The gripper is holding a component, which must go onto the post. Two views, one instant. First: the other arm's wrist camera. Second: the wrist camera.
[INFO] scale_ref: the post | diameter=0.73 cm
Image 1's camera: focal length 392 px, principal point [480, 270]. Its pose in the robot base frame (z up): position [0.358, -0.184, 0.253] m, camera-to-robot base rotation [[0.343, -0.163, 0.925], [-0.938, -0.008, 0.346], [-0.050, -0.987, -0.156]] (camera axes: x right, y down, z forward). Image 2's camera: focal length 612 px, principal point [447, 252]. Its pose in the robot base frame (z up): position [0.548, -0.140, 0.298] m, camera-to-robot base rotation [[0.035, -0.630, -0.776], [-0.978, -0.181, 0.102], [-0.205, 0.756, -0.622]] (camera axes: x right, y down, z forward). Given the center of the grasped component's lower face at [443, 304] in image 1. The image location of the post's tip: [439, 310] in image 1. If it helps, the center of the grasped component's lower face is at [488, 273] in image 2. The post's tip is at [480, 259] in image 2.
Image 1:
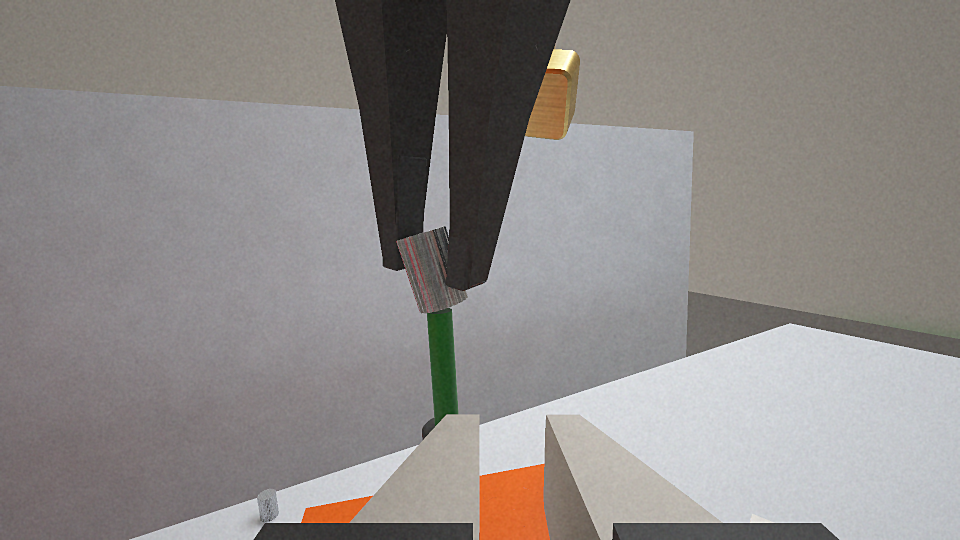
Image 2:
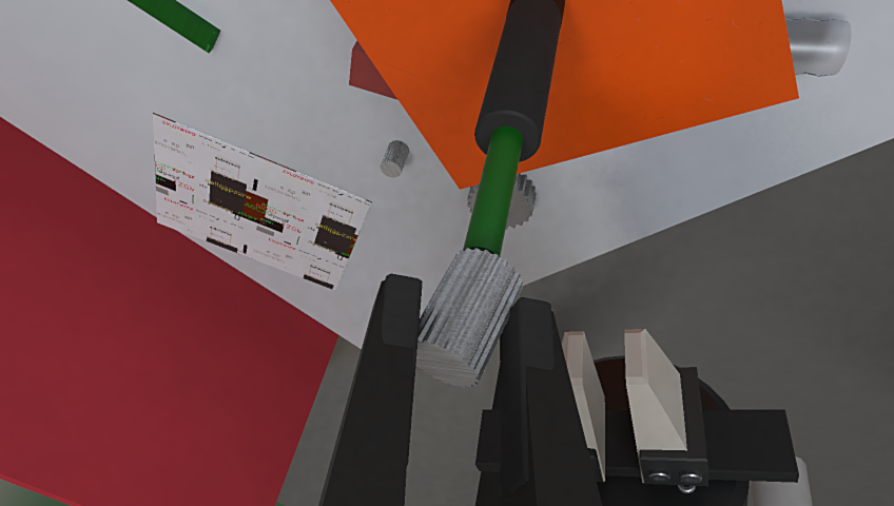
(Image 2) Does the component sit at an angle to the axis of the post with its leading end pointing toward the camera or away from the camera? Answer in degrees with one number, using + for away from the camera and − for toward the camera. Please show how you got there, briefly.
If it were straight, the component would be seen about 52° from end-on
It's seen about 58° from end-on
Its tail end leans 58 - 52 = 6° away from the camera, so its leading end points toward the camera
Answer: -6
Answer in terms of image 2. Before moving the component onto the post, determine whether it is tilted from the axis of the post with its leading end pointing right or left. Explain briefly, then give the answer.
Leading end at [488, 273]
20 mm back along its center line: [443, 360]
If it were straight, that would be at [469, 364]
The difference has a component of 26.3 px left
At about 5.83 px/mm, that's 26.3 / 5.83 = 4.5 mm
Its tail end leans asin(4.5 / 20) = 13° that way, so its leading end points right
Answer: right
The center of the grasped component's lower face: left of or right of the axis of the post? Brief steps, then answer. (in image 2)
Leading end at [488, 273], post at [480, 259]
Gap along the axis ≈ 2.3 mm
Pushed straight on, it lands at [490, 264]
Its miss has a component of 10.9 px right
Scale that way ≈ 5.21 px/mm
Offset = 10.9 / 5.21 = 2.1 mm
Answer: right
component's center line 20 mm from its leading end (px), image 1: [422, 236]
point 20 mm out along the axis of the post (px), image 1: [434, 241]
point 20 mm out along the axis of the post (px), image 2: [460, 348]
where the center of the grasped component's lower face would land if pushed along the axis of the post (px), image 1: [444, 311]
